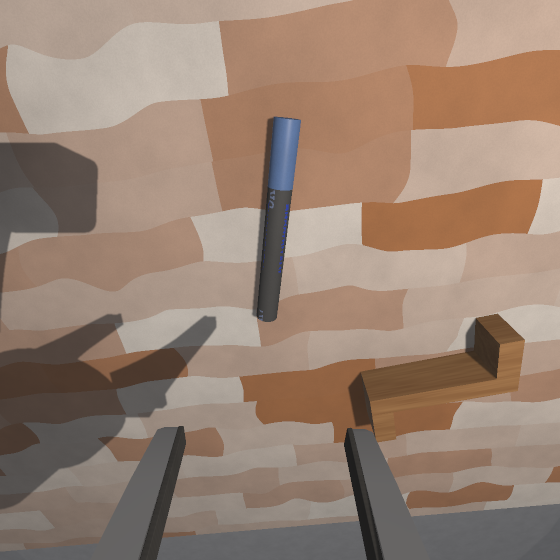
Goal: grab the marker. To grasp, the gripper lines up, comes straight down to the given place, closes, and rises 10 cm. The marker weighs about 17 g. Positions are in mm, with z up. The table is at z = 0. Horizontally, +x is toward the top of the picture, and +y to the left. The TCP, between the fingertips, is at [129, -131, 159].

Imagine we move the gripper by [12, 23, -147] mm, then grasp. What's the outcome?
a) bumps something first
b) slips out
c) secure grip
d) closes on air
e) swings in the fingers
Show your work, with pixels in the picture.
Open fingertips: [199, 228] and [272, 230]
Their height above the table: 12 mm
Way in: a finger hits the marker at [275, 237].
Answer: a

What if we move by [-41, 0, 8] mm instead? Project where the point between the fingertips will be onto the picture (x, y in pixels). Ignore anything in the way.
[267, 536]
